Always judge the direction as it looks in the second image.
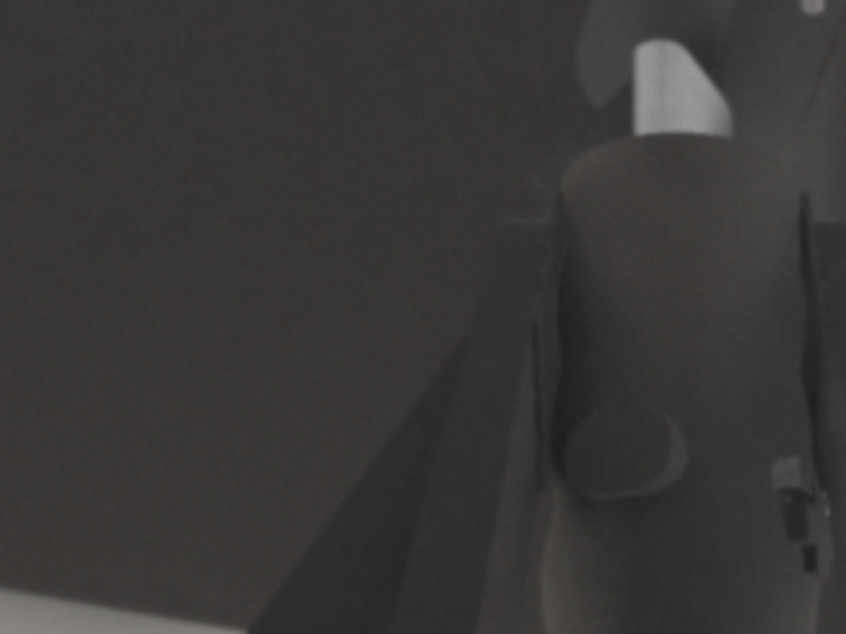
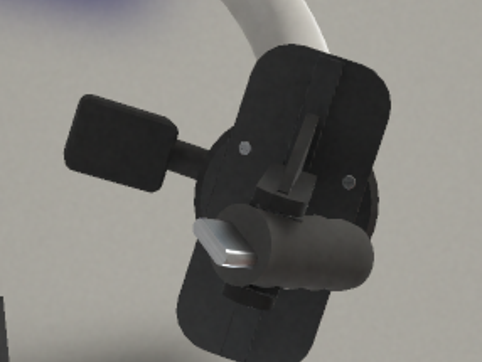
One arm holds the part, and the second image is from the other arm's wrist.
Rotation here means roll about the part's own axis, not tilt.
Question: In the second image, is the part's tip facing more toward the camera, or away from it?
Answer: Toward
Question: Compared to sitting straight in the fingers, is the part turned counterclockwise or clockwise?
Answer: Clockwise
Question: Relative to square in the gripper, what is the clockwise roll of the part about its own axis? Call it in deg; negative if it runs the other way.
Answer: 23
